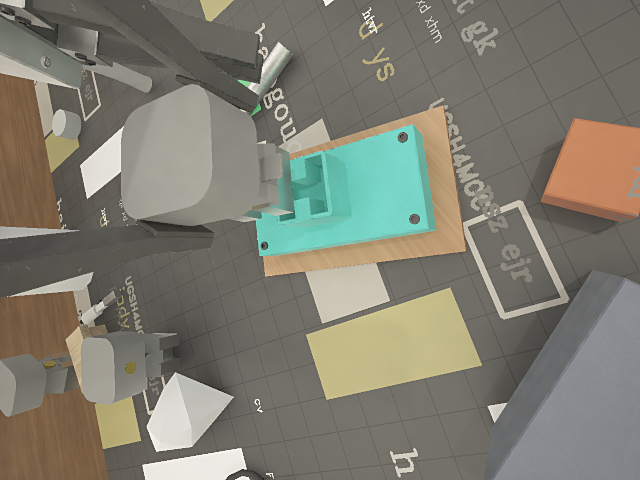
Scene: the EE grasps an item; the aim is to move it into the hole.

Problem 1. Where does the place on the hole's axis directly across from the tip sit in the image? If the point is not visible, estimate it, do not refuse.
(280, 183)
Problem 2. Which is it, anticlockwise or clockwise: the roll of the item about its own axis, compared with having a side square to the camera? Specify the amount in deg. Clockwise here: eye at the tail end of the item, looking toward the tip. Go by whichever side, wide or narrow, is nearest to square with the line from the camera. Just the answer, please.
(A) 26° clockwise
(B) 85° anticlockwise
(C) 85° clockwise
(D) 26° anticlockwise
D
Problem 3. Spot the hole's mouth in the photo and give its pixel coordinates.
(299, 188)
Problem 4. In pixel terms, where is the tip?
(268, 188)
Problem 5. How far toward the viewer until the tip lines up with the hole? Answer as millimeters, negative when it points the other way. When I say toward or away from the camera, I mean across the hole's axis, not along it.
6.0
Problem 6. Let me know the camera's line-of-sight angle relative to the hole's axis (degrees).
34
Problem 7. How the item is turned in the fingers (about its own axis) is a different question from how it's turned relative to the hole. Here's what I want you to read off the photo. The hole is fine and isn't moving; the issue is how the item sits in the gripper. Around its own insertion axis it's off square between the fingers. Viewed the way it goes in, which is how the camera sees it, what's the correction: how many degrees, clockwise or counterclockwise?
31 degrees clockwise
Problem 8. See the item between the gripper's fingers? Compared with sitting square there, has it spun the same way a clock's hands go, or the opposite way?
It has spun the opposite way to a clock's hands, by 31°.
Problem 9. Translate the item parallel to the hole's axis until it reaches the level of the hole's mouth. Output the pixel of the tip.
(288, 193)
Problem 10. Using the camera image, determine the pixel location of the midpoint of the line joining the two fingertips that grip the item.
(223, 170)
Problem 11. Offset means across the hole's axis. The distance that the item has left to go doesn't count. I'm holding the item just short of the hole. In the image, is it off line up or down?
down
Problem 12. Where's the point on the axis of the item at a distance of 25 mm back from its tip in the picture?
(230, 176)
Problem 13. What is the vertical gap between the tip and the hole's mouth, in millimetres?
16.6
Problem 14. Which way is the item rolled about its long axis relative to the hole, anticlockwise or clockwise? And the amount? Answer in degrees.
1° clockwise
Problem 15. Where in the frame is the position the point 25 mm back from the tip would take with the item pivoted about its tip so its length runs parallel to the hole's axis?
(229, 179)
